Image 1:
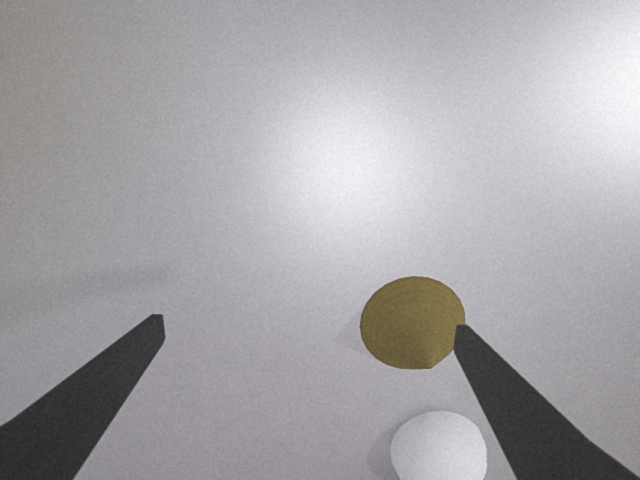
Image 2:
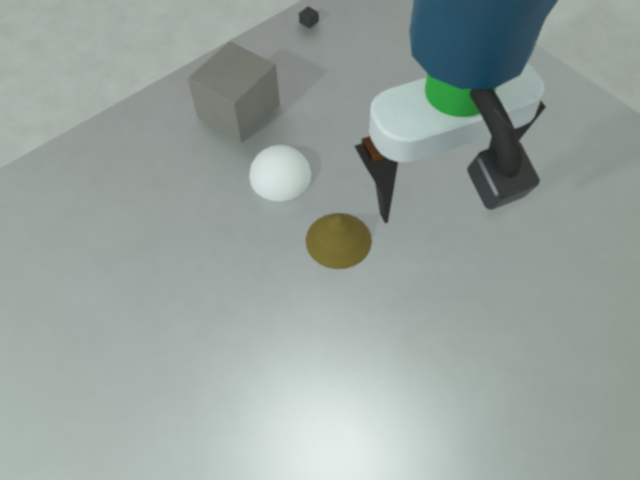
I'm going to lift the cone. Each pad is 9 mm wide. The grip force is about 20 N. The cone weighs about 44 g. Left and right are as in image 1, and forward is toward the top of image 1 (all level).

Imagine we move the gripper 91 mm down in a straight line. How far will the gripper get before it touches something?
All the way
